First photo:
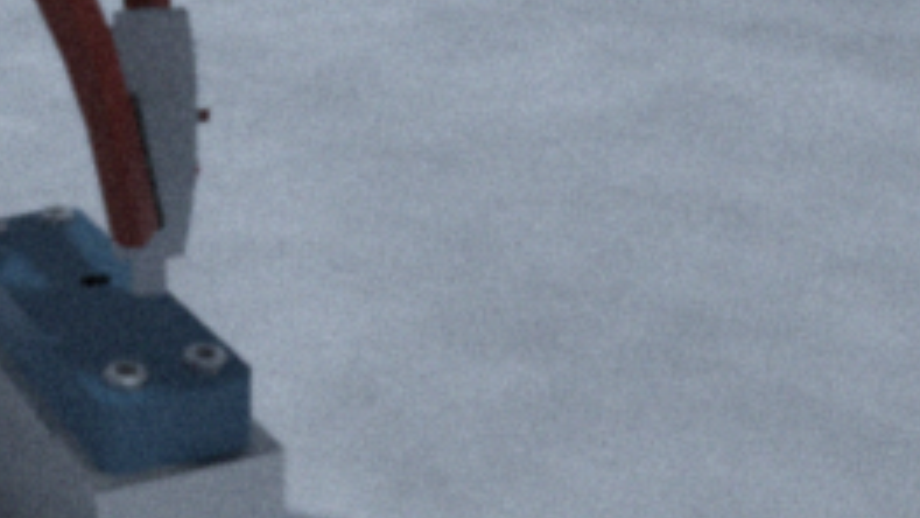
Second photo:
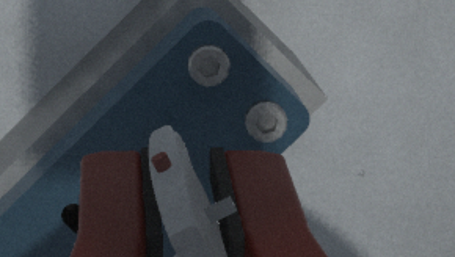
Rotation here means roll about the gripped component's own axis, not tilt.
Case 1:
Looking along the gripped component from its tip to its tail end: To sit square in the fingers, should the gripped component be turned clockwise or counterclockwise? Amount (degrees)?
Counterclockwise, 26.9 degrees
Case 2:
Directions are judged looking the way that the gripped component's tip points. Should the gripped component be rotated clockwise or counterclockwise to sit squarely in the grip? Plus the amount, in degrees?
Clockwise, 26.9 degrees
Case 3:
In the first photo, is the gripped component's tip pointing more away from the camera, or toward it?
Away
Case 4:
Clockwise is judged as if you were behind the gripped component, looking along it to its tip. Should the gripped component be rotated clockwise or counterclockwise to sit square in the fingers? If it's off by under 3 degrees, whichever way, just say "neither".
Clockwise
